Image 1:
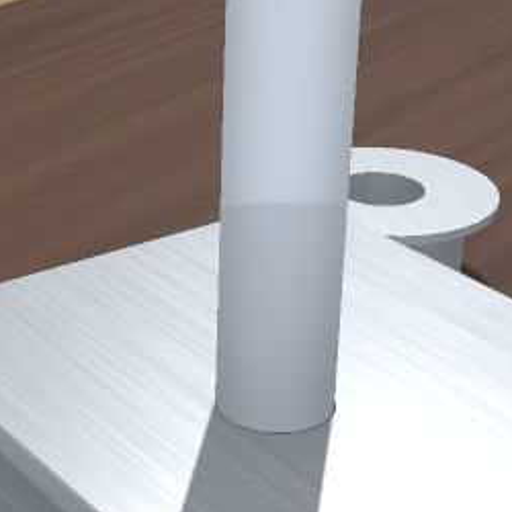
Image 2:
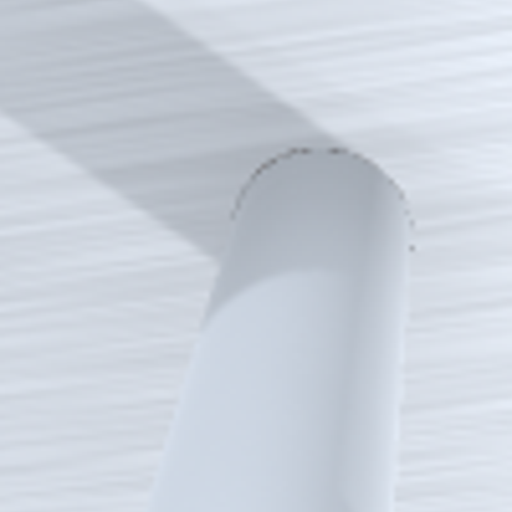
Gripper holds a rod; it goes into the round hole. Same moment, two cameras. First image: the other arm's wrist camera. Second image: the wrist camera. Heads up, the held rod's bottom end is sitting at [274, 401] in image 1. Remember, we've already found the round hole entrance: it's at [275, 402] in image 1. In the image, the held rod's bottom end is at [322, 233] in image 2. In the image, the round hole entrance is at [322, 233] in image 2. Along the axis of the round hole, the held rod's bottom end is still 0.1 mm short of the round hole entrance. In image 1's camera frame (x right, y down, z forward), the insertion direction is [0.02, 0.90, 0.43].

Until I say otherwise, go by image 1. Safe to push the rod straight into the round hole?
Yes. It's lined up and straight, so slide it straight in.
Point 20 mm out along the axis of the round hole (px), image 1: [281, 272]
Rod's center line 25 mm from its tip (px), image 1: [282, 237]
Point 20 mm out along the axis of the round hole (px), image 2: [306, 316]
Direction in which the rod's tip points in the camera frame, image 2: [0.00, -0.28, 0.96]
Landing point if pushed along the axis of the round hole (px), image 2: [322, 233]
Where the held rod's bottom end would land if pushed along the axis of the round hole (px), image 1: [274, 402]
